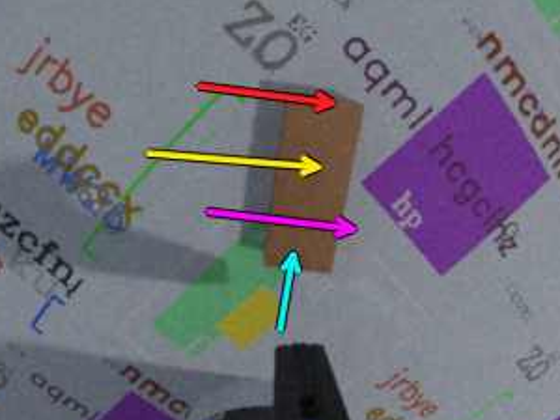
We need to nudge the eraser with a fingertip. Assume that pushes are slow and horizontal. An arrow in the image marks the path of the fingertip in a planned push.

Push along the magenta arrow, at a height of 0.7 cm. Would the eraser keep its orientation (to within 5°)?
No.
